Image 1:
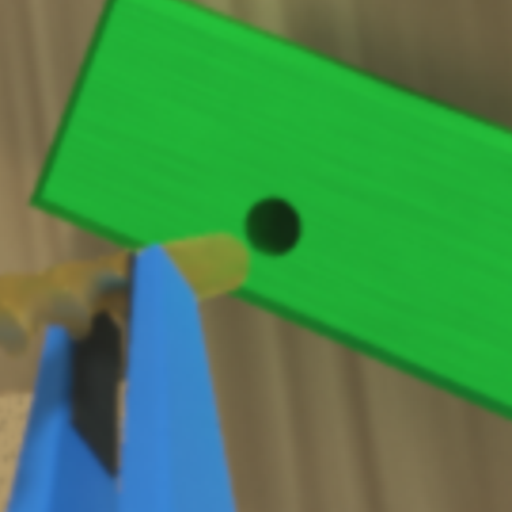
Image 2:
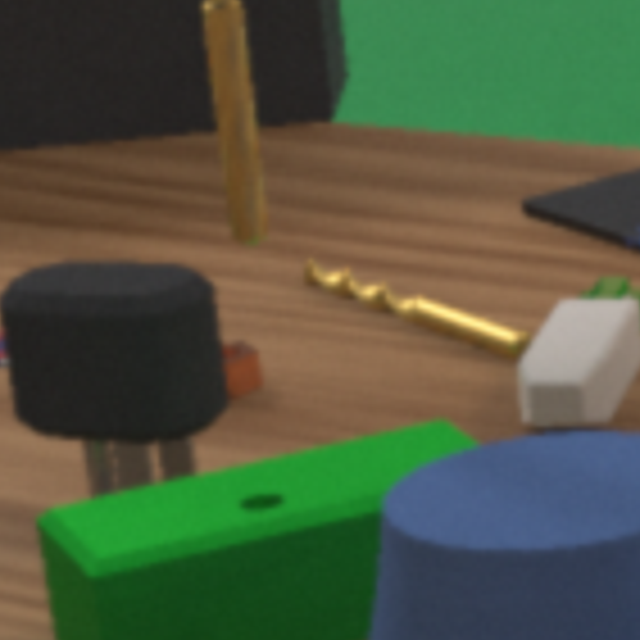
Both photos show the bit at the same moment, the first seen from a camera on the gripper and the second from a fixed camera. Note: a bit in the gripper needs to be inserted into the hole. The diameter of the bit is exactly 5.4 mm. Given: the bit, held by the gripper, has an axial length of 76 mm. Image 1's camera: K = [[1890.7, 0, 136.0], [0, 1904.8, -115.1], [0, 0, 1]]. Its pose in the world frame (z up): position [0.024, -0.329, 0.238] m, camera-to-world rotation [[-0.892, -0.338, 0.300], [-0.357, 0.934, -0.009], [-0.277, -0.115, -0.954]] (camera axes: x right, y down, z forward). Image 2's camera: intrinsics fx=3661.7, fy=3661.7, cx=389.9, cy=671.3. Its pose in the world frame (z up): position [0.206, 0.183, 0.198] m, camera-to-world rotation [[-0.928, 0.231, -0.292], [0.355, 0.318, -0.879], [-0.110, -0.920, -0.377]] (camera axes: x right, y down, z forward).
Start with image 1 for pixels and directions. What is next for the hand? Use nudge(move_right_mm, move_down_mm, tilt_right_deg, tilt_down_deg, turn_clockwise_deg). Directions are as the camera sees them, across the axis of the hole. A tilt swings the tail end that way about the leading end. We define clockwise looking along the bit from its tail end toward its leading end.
nudge(-3.4, -1.1, -1, 1, 0)
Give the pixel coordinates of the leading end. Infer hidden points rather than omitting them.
(222, 262)
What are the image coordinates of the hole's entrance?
(272, 227)
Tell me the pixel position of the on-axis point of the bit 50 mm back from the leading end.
(69, 301)
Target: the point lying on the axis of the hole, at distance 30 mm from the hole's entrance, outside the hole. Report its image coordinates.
(210, 243)
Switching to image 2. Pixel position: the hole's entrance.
(261, 502)
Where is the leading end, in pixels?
(250, 239)
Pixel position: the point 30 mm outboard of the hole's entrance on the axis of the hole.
(235, 305)
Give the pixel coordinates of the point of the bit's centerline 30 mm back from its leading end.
(224, 29)
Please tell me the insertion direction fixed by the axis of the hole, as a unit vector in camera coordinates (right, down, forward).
[0.11, 0.92, 0.38]
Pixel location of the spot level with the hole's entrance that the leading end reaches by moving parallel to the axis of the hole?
(283, 496)
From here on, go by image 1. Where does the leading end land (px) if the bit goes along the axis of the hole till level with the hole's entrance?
(302, 237)
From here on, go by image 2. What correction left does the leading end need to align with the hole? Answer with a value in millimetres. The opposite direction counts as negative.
3.3
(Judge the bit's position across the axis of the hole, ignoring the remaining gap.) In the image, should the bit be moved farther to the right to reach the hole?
No
